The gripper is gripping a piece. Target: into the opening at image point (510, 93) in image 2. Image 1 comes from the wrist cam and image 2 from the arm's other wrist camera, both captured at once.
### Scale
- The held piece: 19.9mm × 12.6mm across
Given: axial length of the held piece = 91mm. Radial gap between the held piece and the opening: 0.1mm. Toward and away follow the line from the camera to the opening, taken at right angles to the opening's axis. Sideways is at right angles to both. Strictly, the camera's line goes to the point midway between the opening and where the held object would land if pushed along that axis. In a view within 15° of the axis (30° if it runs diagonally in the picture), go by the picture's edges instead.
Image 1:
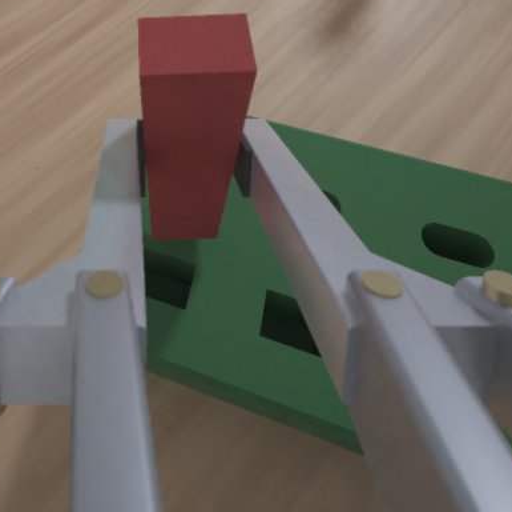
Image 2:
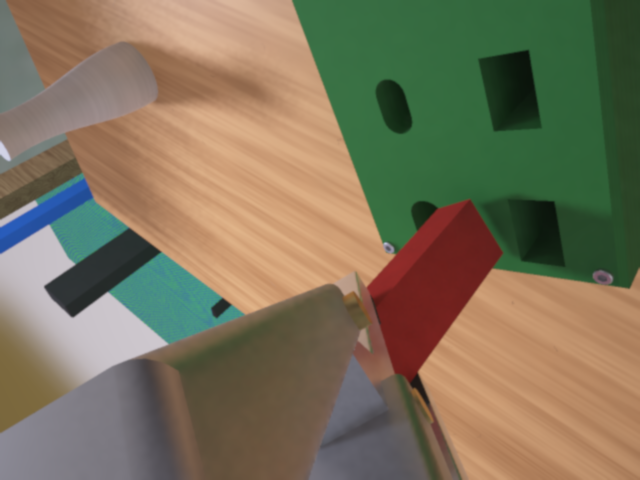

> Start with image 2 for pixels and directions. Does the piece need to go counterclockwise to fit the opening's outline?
No
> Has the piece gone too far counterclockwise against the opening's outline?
Yes
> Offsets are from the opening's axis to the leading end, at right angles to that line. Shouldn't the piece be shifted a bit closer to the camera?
Yes
